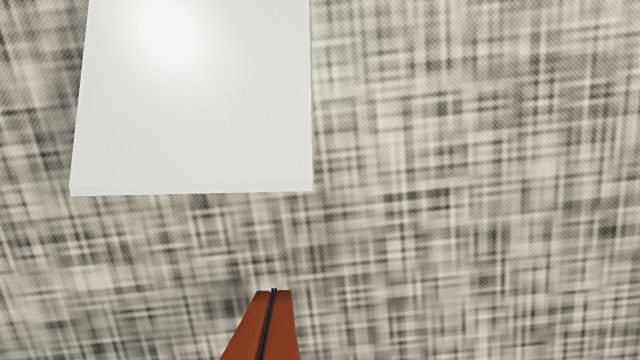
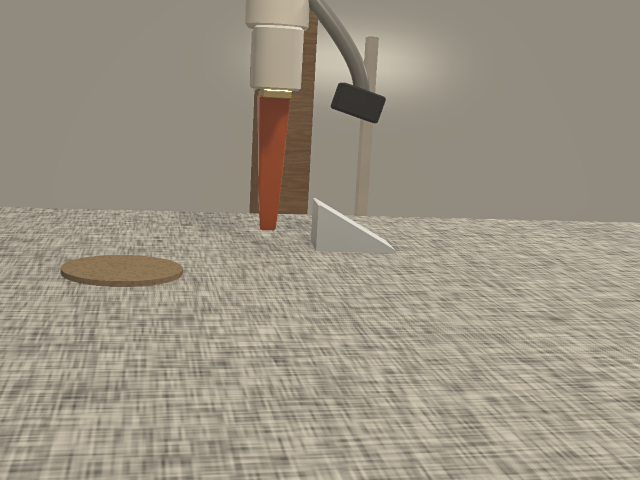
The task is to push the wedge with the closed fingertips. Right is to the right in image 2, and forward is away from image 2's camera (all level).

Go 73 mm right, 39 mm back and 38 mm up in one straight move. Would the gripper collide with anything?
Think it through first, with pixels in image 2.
Path of the gripper's tip: (267, 229) to (356, 196)
Height above the table: 15 mm to 53 mm
Nothing is in the way.
Answer: No.
